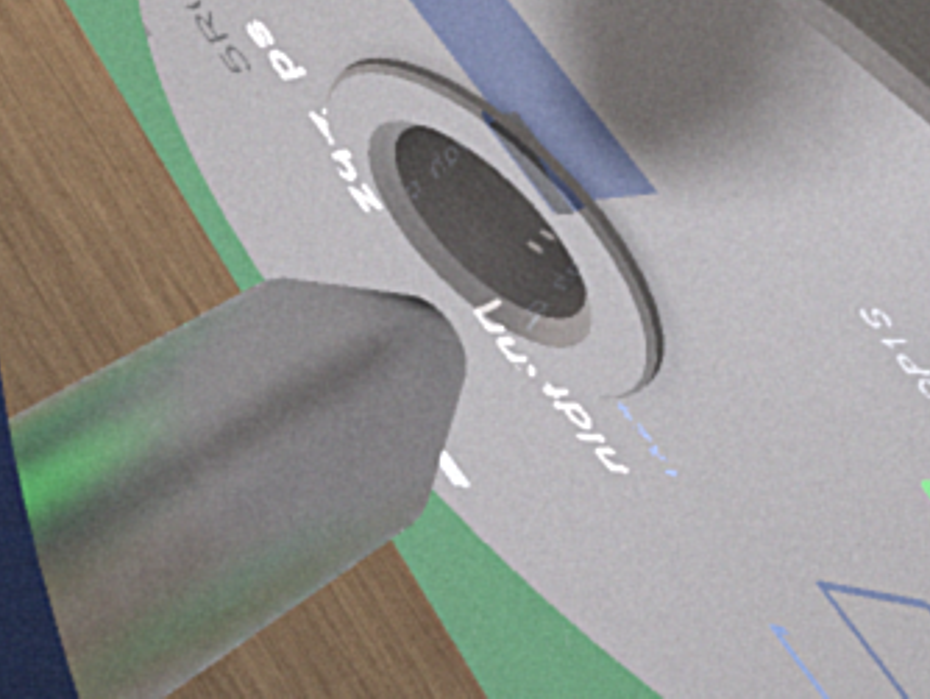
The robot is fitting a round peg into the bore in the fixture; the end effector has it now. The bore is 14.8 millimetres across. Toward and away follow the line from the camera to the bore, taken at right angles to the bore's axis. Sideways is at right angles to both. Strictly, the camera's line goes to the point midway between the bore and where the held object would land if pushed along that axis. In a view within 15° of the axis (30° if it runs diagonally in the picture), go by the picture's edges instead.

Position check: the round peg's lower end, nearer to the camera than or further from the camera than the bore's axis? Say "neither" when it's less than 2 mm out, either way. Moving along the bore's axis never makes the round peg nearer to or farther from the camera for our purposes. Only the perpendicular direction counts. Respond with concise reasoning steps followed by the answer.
Tip at (425, 343), bore at (474, 233)
Gap along the axis ≈ 11.4 mm
Pushed straight in, it lands at (548, 222)
Its miss has a component of 60.2 px nearer to the camera
Scale that way ≈ 7.24 px/mm
Offset = 60.2 / 7.24 = 8.3 mm
Answer: nearer
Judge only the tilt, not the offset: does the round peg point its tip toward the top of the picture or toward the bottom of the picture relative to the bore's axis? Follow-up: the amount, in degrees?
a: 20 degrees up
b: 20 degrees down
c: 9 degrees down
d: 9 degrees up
c
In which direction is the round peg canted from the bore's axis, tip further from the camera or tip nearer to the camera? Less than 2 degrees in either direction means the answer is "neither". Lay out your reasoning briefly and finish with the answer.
If it were straight, the round peg would be seen about 67° from end-on
It's seen about 49° from end-on
Its tail end leans 67 - 49 = 18° nearer to the camera, so its tip points further from the camera
Answer: further
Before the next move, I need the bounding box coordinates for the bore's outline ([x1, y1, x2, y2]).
[382, 136, 573, 330]
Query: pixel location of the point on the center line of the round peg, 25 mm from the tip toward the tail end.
(105, 539)
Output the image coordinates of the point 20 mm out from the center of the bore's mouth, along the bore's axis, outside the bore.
(261, 436)
